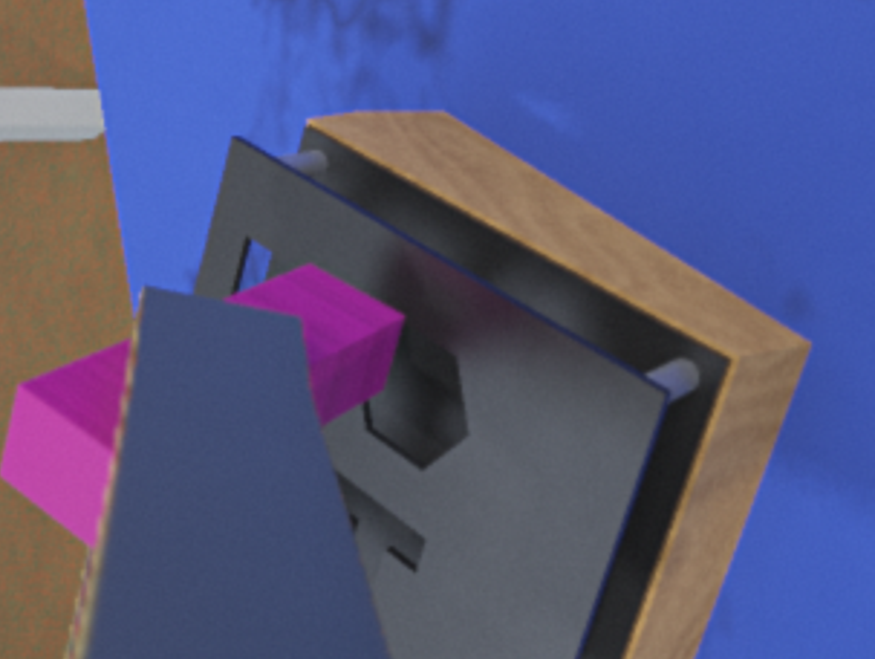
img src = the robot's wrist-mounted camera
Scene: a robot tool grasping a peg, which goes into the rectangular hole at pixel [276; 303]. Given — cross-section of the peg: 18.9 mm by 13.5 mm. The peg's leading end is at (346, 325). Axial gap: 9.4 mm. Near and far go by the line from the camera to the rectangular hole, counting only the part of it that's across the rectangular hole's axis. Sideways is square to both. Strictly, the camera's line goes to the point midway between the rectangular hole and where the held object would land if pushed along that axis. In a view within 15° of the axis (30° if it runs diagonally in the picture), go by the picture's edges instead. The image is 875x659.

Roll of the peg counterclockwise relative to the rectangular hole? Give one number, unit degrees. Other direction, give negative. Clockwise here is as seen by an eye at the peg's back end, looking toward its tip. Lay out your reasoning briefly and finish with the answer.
Across its tip, its midline runs from (300, 299) to (394, 353)
Matched to the rectangular hole, that would run from (300, 299) to (394, 353)
So it's rolled about 0°
So: 0

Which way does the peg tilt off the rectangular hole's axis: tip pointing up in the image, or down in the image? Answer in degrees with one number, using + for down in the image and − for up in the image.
-5

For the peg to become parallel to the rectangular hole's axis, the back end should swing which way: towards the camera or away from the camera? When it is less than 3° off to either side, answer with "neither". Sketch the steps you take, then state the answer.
If it were straight, the peg would be seen about 42° from end-on
It's seen about 38° from end-on
Its back end leans 42 - 38 = 4° towards the camera, so its tip points away from the camera
So: away

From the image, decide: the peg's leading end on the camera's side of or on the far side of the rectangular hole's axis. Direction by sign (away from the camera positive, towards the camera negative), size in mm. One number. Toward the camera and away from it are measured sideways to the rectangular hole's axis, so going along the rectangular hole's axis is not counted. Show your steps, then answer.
Tip at (346, 325), rectangular hole at (276, 303)
Gap along the axis ≈ 9.4 mm
Pushed straight in, it lands at (381, 314)
Its miss has a component of 97.2 px towards the camera
Scale that way ≈ 4.25 px/mm
Offset = 97.2 / 4.25 = 22.9 mm
So: -22.9
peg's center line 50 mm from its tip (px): (139, 428)
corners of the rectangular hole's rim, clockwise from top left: (245, 235), (331, 292), (309, 373), (226, 313)
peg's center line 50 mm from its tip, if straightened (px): (110, 402)
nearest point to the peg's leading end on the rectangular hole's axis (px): (240, 313)
